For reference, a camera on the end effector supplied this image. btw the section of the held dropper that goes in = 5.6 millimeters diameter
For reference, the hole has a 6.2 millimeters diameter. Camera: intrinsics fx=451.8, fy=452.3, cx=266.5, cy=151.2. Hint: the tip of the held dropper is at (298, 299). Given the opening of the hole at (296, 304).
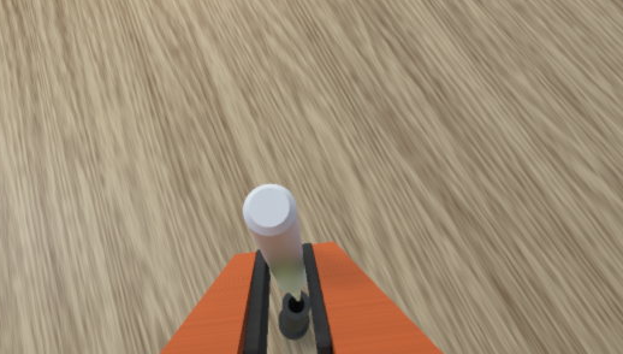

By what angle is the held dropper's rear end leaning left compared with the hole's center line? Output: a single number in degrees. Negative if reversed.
3.8
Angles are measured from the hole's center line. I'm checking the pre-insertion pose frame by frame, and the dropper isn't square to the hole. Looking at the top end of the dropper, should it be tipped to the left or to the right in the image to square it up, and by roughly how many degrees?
To the right, about 3.8°
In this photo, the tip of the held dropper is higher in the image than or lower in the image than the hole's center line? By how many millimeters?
1.3 mm higher
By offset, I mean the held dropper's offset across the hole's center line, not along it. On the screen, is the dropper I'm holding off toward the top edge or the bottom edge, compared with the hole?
top
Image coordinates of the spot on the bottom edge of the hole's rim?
(296, 313)
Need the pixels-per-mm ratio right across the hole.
2.8
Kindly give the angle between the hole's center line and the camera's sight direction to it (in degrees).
8.7
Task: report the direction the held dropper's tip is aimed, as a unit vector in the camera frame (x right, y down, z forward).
[0.10, 0.42, 0.90]
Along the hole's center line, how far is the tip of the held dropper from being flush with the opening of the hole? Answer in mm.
Can't tell exactly when looking along the axis: roughly 0 to 8 mm. A look from the side would settle it.
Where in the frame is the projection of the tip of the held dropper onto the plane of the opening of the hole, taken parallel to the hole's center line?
(298, 300)
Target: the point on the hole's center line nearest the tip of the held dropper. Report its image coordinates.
(296, 303)
